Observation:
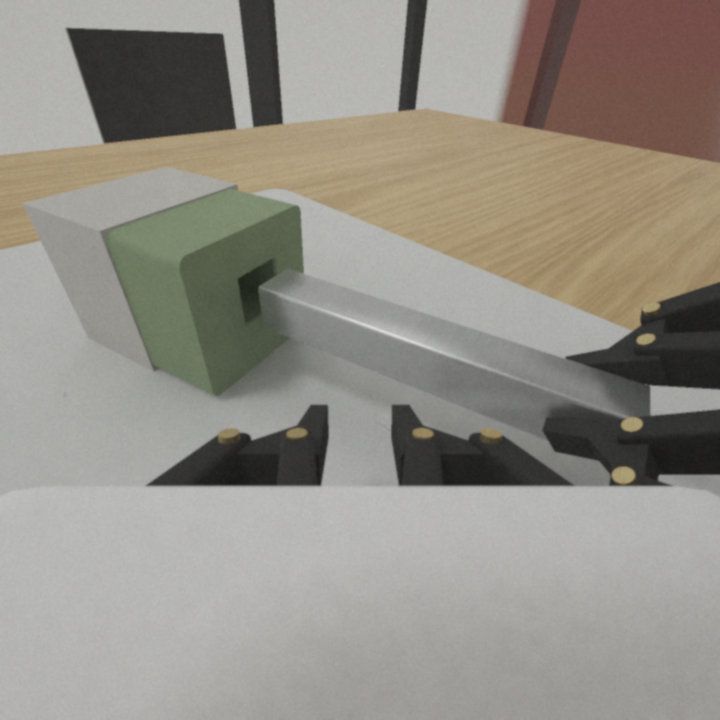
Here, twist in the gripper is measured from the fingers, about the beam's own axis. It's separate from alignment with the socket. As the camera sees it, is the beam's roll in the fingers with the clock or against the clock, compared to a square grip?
with the clock

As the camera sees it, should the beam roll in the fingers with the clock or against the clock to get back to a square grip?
against the clock

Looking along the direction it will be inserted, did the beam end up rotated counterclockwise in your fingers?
No
